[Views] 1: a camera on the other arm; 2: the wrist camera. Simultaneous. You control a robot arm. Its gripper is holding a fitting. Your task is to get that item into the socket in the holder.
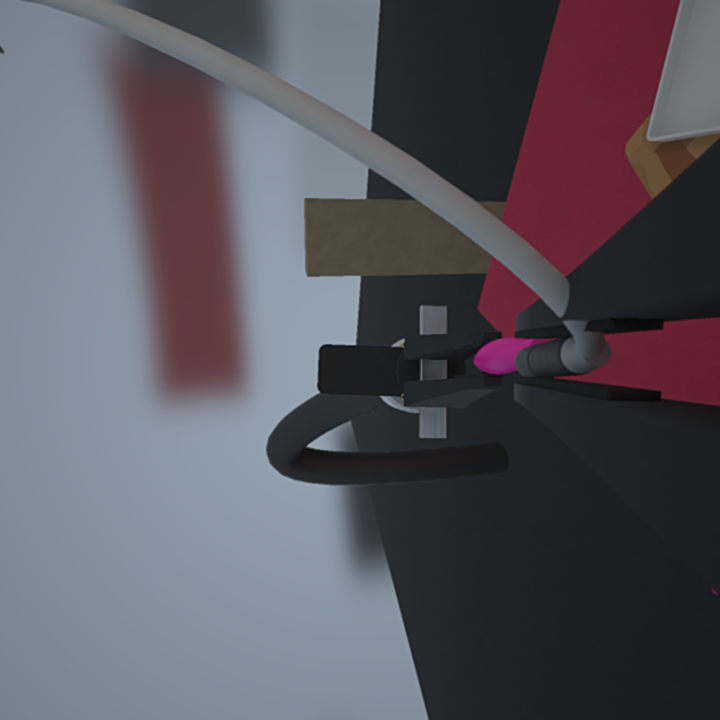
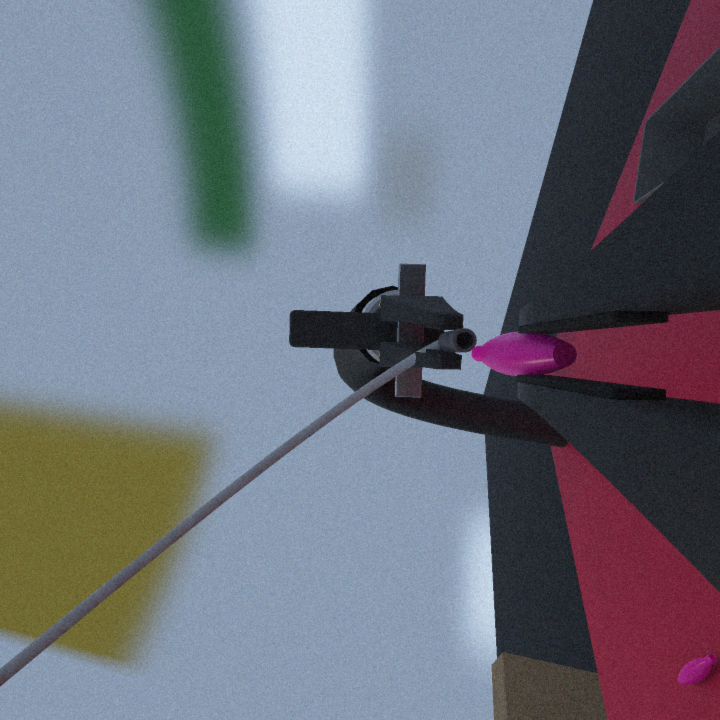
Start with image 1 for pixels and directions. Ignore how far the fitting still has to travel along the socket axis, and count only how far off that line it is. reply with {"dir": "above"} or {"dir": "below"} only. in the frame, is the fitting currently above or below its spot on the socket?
{"dir": "above"}

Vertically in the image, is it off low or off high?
High

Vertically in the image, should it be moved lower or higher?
Lower

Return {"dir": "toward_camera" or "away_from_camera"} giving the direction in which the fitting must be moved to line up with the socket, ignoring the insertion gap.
{"dir": "toward_camera"}

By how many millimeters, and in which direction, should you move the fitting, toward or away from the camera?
5.1 mm toward the camera

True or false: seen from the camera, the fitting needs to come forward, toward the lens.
True
